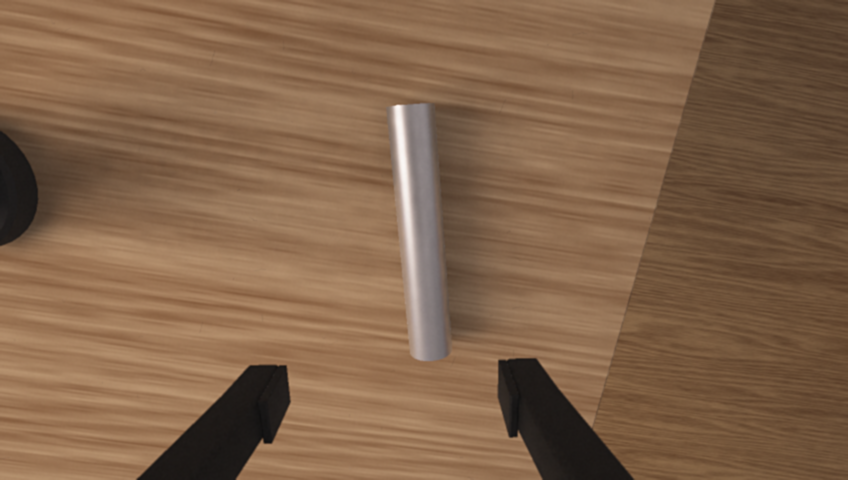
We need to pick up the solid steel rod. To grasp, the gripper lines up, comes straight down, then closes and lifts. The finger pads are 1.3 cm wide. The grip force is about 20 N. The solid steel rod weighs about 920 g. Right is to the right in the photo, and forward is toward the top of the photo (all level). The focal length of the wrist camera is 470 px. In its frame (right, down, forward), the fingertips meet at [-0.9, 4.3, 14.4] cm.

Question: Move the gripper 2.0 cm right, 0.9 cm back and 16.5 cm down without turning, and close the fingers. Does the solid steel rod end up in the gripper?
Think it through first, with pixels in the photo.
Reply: Open fingertips: [388, 257] and [486, 254]
Their height above the table: 2.3 cm
Way in: clear.
The fingers overlap it by 0.6 cm from their tips.
They meet a corner or a slope.
That's too steep for friction to hold.
Answer: No

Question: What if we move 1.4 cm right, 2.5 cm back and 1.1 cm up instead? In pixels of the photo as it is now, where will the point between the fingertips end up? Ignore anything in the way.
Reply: [439, 474]

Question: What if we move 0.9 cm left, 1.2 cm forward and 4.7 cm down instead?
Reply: [377, 289]
